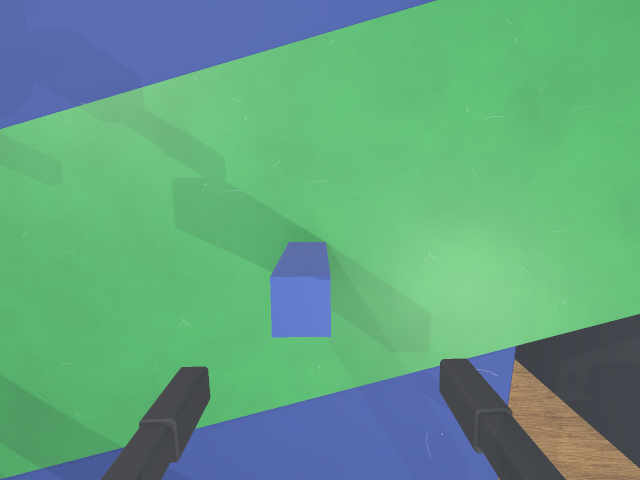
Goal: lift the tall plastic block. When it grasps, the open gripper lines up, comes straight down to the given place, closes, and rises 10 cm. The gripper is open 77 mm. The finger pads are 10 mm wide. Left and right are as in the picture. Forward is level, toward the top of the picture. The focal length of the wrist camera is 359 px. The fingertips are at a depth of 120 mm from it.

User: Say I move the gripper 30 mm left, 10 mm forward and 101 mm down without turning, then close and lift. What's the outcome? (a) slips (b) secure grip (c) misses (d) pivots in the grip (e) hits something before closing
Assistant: b
